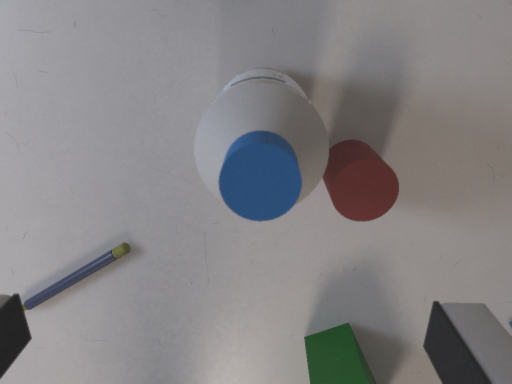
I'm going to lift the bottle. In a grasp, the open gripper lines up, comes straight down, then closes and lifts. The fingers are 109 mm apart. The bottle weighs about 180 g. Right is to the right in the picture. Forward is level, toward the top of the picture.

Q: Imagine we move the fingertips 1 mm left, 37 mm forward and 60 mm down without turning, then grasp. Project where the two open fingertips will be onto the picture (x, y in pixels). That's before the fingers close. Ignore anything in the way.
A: [92, 131] and [379, 133]

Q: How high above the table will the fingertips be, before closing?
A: 99 mm

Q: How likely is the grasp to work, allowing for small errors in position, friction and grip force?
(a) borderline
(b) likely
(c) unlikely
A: a

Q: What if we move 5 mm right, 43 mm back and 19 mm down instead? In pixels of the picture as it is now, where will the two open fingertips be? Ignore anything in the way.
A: [98, 374] and [398, 381]

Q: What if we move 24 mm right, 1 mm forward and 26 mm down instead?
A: [141, 260] and [468, 265]

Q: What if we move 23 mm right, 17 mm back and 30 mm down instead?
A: [148, 297] and [451, 302]

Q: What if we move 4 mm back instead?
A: [29, 327] and [424, 335]

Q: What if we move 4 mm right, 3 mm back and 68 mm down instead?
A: [126, 216] and [372, 219]
